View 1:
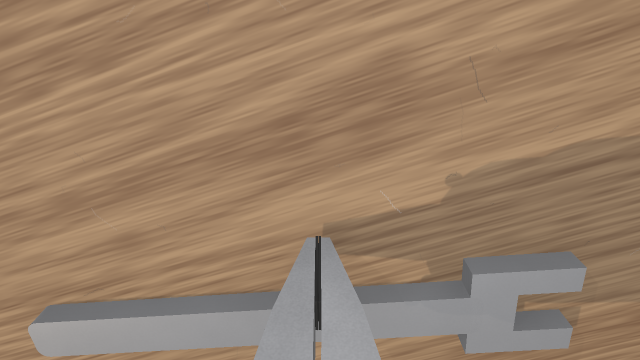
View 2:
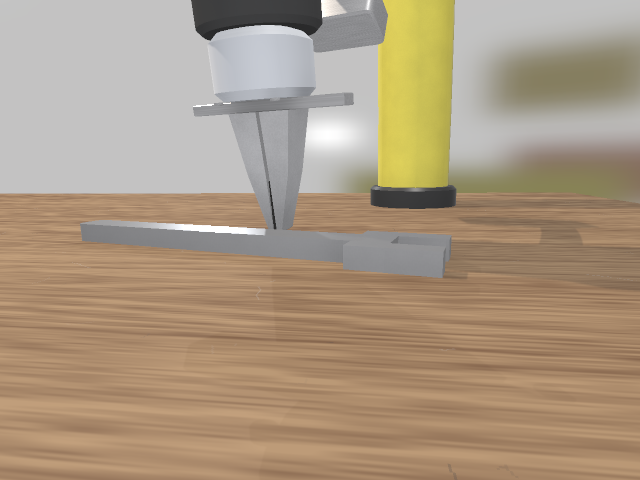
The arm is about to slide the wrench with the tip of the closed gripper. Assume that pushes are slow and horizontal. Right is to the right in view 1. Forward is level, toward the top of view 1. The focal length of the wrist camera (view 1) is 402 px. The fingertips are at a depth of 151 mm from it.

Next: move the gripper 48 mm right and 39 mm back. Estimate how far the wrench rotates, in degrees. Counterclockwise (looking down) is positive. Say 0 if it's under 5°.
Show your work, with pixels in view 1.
The push goes from (318, 249) to (435, 329).
In view 1, it goes mostly right.
The center of mass is at (323, 314).
The push's line passes above the center of mass.
Pushing right, above the center of mass, turns it clockwise.
Answer: -12
